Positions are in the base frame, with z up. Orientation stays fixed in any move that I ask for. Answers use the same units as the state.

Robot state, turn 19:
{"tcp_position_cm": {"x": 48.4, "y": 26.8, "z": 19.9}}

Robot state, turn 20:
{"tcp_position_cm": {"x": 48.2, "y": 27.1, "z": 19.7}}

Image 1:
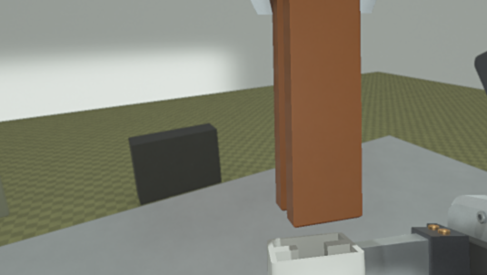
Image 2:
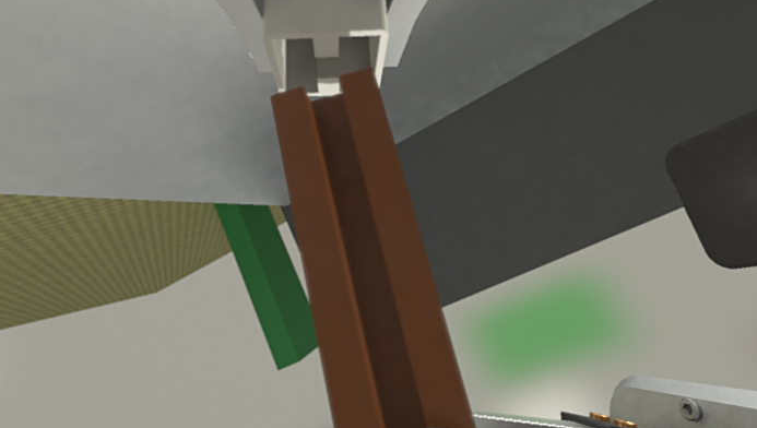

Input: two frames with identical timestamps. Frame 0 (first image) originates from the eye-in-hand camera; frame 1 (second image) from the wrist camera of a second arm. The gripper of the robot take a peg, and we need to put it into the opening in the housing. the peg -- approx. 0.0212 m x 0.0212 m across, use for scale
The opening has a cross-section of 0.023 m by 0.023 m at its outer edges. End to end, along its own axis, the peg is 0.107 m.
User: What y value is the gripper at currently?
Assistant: 27.1
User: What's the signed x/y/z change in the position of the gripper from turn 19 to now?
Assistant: {"x": -0.2, "y": 0.3, "z": -0.2}
